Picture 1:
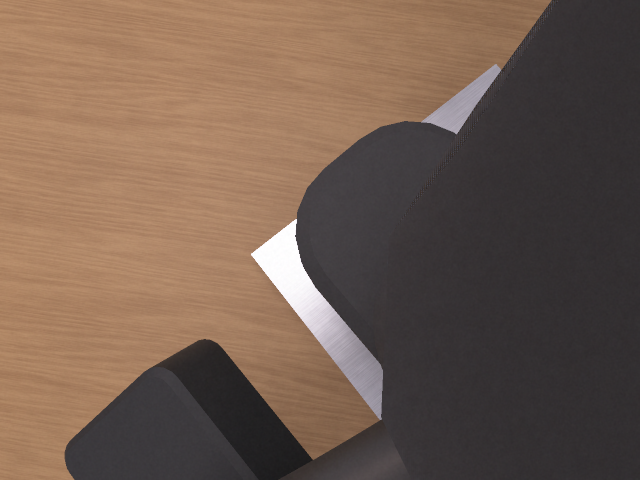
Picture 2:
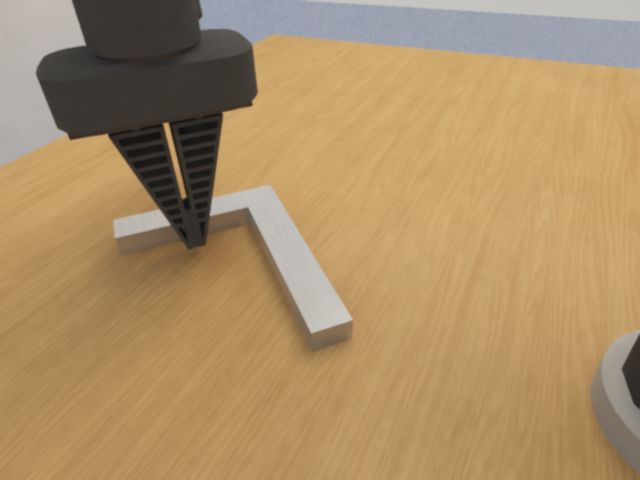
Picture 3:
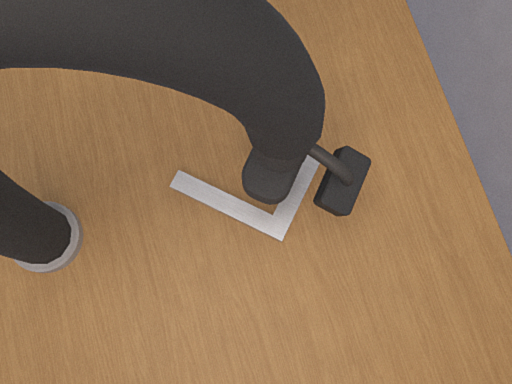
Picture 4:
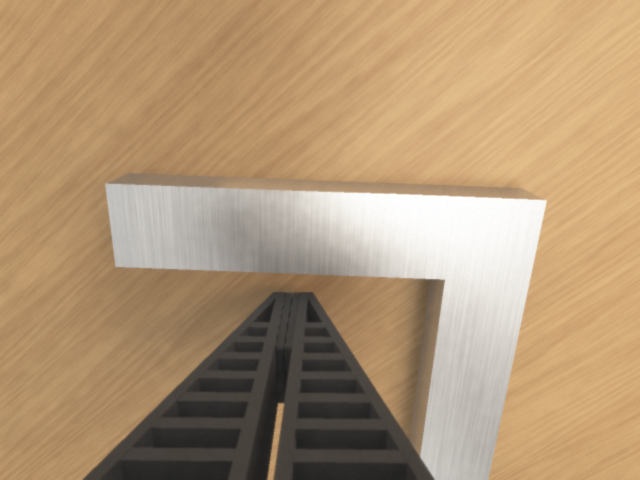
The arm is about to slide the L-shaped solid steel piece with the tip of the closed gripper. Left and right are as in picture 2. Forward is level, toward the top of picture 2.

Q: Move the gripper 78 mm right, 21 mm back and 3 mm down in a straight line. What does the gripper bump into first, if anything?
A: The L-shaped solid steel piece
